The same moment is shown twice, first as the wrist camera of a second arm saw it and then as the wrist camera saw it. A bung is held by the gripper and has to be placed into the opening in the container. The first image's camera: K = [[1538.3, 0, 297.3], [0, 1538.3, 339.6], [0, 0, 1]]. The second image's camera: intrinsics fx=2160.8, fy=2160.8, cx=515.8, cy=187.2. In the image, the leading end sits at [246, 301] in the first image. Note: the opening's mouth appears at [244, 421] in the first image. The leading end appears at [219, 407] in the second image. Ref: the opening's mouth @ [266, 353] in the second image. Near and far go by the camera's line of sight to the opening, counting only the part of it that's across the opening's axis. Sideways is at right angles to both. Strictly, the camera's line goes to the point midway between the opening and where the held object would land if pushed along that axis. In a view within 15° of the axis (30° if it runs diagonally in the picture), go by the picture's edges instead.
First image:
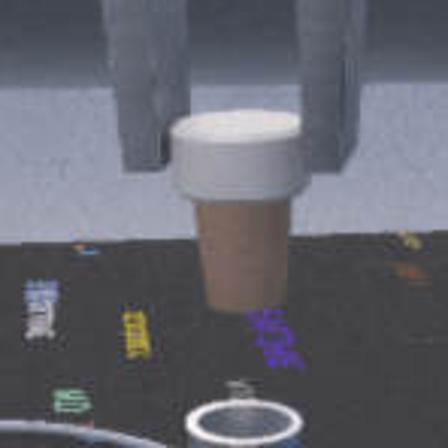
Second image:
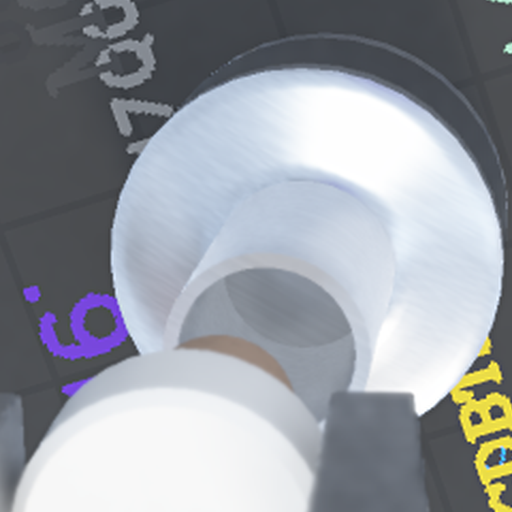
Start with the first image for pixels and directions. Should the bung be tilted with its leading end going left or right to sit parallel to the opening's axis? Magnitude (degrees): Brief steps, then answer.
Leading end at [246, 301]
20 mm back along its center line: [242, 181]
If it were straight, that would be at [246, 181]
The difference has a component of 3.9 px left
At about 6.28 px/mm, that's 3.9 / 6.28 = 0.6 mm
Its rear end leans asin(0.6 / 20) = 2° that way, so its leading end points right
So: left, 2 degrees

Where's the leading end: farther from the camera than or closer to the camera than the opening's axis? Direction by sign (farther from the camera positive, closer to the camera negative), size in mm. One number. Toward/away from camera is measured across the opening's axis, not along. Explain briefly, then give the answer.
The first image: leading end at [246, 301], opening at [244, 421]
The second image: leading end at [219, 407], opening at [266, 353]
Let g be the gap along the axis, d the offset away from the first image's camera, and s the offset to the right in the first image
s ≈ 0.5 mm
In the first image it looks 19.6 mm out along the axis: 0.93 g + 0.37 d = 19.6
In the second image it looks 5.5 mm out along the axis: 0.33 g + 0.77 d + 0.55 s = 5.5
Solving: g = 22.2 mm, d = -2.7 mm
So: -2.7

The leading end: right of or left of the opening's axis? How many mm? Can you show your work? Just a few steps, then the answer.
Leading end at [246, 301], opening at [244, 421]
Gap along the axis ≈ 22.1 mm
Pushed straight in, it lands at [246, 426]
Its miss has a component of 2.7 px right
Scale that way ≈ 5.93 px/mm
Offset = 2.7 / 5.93 = 0.5 mm
So: right, 0.5 mm
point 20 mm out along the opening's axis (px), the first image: [243, 308]
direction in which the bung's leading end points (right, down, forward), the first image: [0.02, 0.95, 0.32]
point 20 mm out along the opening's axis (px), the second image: [235, 425]
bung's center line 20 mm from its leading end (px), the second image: [186, 495]
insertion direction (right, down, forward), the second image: [0.02, -0.23, 0.97]
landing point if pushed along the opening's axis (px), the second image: [256, 329]

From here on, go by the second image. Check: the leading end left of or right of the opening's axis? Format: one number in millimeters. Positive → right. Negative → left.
-1.8
